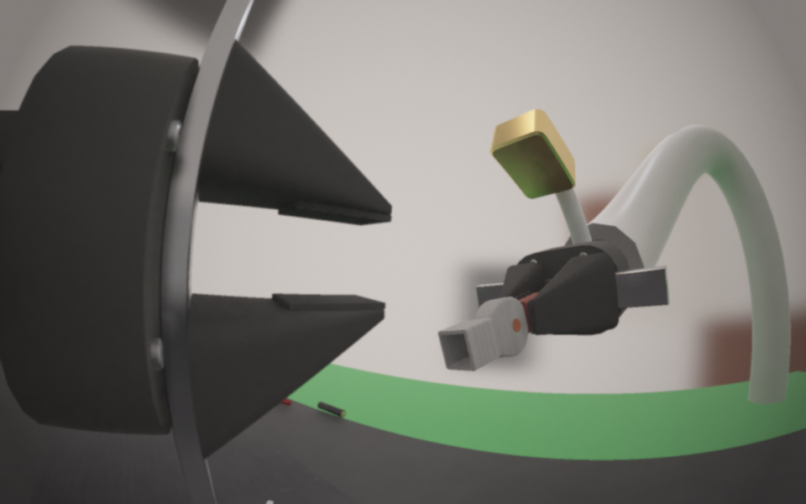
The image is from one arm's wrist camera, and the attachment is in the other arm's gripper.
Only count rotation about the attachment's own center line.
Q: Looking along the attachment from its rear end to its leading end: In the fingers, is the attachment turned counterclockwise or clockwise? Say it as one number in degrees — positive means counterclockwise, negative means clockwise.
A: -6
